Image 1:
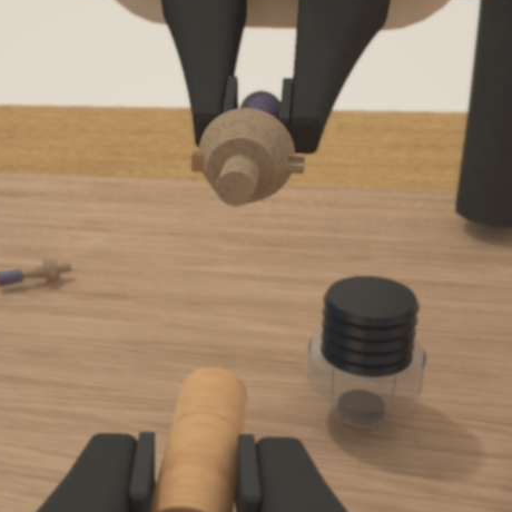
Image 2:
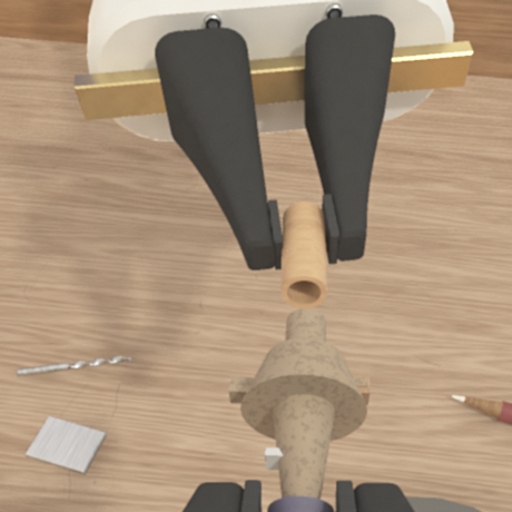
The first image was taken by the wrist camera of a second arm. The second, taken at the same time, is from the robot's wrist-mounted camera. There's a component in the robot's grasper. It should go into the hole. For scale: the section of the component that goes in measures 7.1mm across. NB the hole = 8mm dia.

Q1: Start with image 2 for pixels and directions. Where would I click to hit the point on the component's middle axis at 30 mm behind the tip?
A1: (301, 473)
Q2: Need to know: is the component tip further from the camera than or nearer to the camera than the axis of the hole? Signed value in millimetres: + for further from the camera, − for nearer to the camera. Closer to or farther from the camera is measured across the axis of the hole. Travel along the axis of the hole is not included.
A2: -23
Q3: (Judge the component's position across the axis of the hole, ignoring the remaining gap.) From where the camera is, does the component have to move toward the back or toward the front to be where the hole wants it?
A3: back
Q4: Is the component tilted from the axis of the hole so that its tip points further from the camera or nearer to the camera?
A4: Nearer
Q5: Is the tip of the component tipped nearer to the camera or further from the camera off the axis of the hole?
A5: Nearer
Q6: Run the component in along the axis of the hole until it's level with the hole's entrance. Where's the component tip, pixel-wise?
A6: (305, 213)
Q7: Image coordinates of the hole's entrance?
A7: (304, 292)
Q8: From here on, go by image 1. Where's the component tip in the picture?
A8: (234, 189)
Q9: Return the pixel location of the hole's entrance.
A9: (214, 394)
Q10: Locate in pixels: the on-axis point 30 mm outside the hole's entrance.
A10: (232, 296)
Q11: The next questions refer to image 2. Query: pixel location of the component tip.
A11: (306, 321)
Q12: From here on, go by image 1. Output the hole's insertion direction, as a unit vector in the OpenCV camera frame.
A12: [-0.14, 0.50, -0.86]
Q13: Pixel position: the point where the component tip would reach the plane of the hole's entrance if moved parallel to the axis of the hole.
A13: (214, 269)
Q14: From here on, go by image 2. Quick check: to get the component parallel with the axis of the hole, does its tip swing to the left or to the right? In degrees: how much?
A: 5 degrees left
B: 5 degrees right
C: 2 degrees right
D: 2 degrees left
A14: D
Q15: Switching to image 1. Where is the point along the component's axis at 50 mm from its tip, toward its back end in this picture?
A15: (259, 117)
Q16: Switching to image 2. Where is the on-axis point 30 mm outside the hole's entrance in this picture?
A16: (304, 397)
